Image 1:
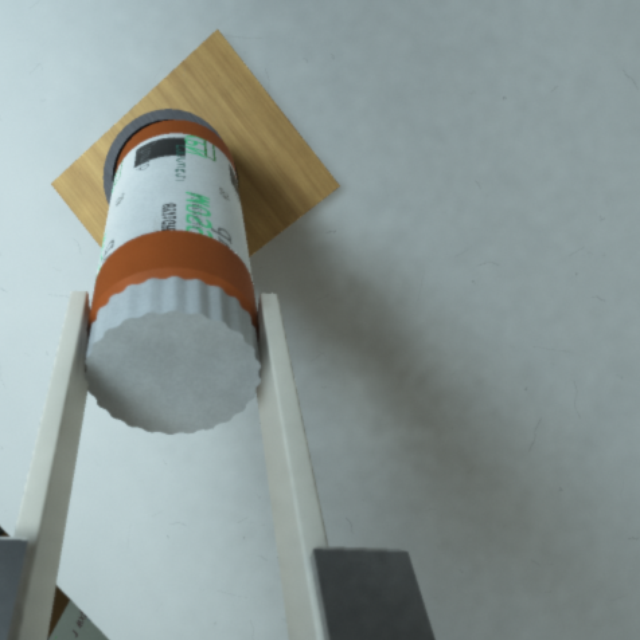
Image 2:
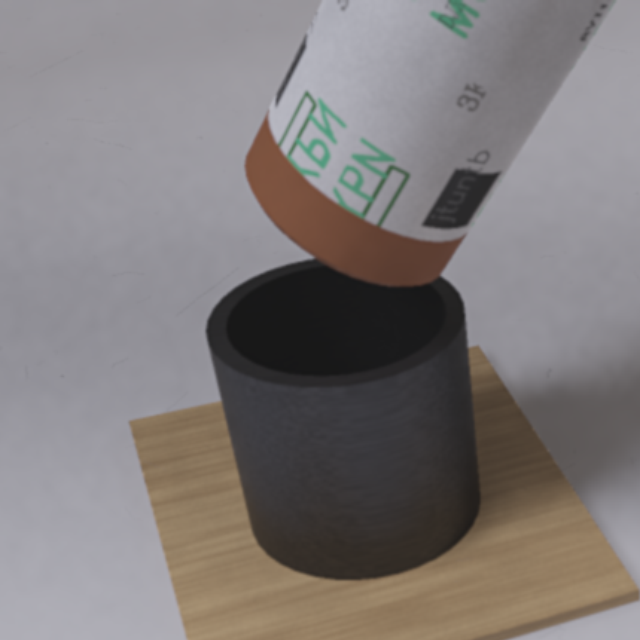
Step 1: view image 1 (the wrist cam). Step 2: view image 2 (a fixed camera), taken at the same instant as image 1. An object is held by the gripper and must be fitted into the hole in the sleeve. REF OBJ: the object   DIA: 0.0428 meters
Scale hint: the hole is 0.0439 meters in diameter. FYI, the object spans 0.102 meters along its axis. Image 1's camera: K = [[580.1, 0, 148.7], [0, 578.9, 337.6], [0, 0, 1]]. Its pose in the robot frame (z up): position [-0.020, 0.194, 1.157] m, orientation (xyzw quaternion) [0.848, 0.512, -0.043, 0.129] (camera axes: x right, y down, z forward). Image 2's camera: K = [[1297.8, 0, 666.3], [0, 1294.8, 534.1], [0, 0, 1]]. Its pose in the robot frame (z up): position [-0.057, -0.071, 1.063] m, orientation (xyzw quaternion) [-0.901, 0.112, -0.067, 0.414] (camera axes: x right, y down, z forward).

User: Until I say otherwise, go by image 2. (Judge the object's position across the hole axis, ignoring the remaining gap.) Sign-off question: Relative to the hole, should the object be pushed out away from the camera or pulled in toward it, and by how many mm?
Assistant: In toward the camera, 5 mm
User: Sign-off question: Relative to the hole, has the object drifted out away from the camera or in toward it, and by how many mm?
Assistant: Out away from the camera, 5 mm
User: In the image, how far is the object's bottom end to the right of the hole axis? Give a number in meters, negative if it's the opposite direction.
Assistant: 0.005
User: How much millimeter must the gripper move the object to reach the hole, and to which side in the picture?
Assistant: 5 mm to the left
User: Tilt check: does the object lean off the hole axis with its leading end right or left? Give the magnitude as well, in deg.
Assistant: Left, 31°
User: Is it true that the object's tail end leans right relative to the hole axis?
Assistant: Yes
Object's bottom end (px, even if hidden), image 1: [175, 176]
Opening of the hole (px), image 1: [166, 177]
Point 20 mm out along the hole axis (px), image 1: [156, 172]
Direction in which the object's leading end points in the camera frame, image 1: [0.04, -0.67, 0.74]
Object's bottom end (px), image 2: [345, 217]
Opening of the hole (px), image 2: [337, 316]
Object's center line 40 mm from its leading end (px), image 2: [440, 49]
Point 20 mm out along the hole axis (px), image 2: [323, 226]
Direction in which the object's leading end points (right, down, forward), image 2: [-0.56, 0.63, 0.53]
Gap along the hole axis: 0.019 m
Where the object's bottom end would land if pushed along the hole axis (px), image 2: [357, 301]
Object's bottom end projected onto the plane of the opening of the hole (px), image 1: [183, 180]
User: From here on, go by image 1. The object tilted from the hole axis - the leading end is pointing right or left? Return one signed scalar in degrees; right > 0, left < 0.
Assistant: -8
